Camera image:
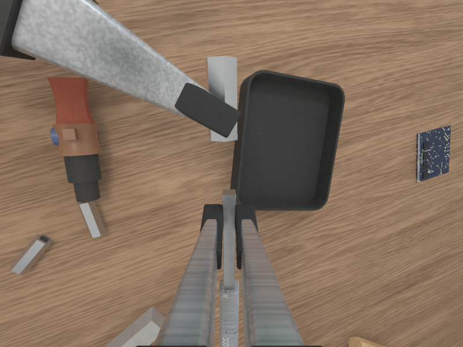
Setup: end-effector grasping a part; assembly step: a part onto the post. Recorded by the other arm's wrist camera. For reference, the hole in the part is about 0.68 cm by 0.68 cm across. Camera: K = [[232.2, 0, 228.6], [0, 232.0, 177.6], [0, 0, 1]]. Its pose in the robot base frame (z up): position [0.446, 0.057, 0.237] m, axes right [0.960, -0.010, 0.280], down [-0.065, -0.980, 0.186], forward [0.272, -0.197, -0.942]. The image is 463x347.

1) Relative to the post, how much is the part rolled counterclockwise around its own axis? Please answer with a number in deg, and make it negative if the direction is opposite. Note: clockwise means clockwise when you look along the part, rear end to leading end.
12
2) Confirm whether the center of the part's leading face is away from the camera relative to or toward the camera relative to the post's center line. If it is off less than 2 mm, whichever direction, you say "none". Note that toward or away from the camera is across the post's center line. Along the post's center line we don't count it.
Away
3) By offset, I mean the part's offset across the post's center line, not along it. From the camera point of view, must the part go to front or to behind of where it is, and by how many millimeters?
To front, 4.1 mm
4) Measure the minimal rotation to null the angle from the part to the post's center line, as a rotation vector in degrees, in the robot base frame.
[2, 0, -1]
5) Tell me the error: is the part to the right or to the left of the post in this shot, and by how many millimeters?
To the left, 2.8 millimeters
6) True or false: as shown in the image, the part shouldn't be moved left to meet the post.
True
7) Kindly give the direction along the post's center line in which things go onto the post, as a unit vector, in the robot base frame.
[0.04, -0.99, -0.17]
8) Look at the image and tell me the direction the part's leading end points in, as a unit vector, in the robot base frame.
[0.05, -0.99, -0.14]
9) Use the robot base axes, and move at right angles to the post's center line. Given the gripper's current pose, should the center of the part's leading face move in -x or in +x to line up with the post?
+x
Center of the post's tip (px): (229, 192)
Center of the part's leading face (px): (223, 139)
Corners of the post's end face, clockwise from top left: (222, 189), (235, 189), (235, 194), (222, 194)
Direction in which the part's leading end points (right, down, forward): [0.02, 0.94, 0.34]
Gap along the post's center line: 24.9 mm
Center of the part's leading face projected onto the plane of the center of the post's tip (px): (223, 188)
